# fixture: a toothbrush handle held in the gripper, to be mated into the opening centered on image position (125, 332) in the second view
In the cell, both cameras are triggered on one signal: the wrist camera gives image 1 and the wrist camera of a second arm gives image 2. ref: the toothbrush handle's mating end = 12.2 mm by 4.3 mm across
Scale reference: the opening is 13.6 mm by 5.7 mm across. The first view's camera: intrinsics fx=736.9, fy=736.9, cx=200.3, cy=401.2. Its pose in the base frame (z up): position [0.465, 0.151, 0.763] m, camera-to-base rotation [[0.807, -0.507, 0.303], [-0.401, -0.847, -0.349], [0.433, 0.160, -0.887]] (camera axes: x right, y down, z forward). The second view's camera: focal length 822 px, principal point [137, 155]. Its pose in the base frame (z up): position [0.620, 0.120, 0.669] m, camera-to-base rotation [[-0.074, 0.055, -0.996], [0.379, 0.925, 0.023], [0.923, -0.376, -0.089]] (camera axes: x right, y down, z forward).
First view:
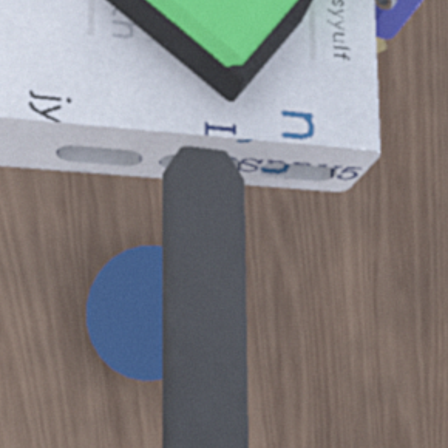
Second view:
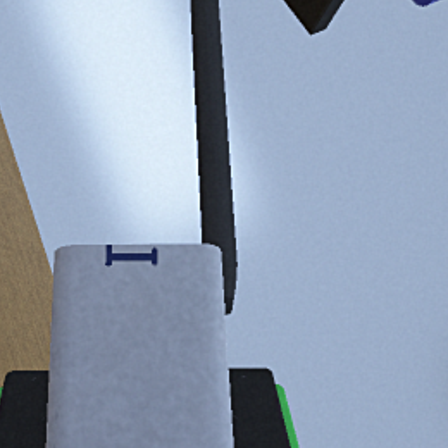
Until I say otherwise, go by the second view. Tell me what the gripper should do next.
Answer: Roll the toothbrush handle 4 degrees anticlockwise, as seen from its tail end. Move the toothbrush handle 12 mm to the left and 3 mm nearer to the camera. Then slide it straight in.
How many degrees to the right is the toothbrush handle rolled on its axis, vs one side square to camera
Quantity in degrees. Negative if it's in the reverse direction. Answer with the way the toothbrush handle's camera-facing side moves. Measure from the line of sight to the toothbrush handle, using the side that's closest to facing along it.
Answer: 2
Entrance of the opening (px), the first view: [201, 164]
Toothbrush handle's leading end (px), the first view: [203, 151]
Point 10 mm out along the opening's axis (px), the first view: [201, 223]
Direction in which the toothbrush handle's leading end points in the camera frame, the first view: [-0.01, -0.99, 0.13]
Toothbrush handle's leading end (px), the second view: [222, 306]
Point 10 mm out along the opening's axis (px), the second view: [124, 257]
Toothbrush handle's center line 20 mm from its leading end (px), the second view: [213, 168]
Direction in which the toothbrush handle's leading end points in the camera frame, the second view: [0.01, 0.87, -0.49]
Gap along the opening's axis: 4 mm
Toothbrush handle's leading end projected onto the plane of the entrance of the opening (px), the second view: [223, 336]
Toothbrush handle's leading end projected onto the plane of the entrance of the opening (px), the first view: [203, 126]
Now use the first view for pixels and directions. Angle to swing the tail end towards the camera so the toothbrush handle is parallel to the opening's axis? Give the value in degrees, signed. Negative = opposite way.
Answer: 0
